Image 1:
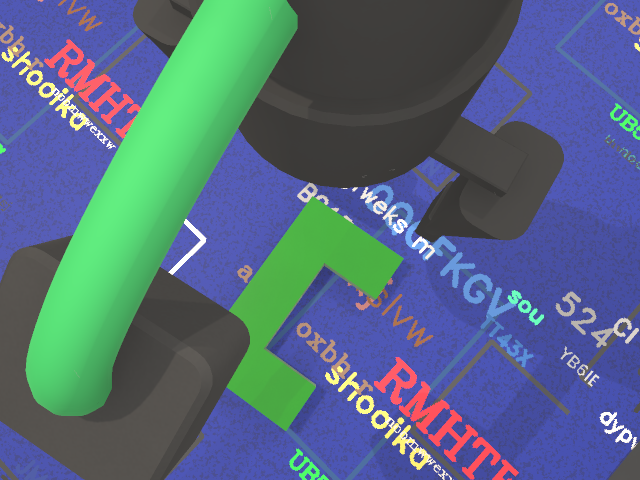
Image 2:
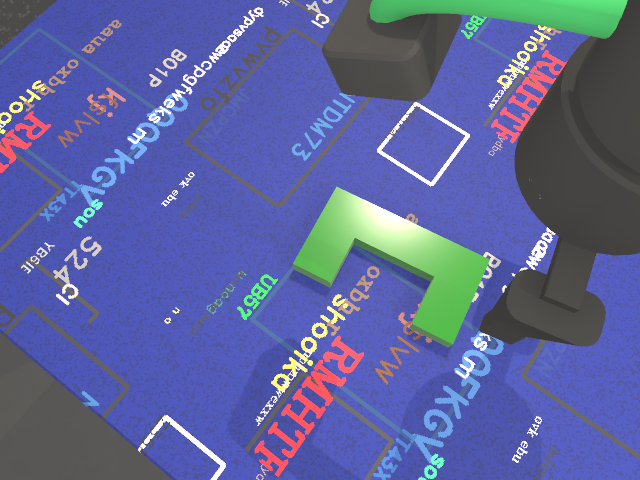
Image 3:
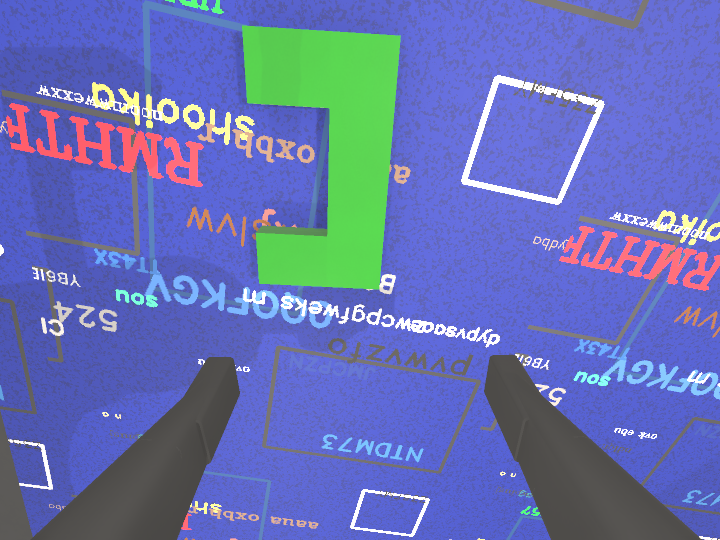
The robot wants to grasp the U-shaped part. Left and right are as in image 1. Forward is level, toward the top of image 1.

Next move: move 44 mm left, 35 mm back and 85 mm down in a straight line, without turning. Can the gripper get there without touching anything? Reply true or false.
false
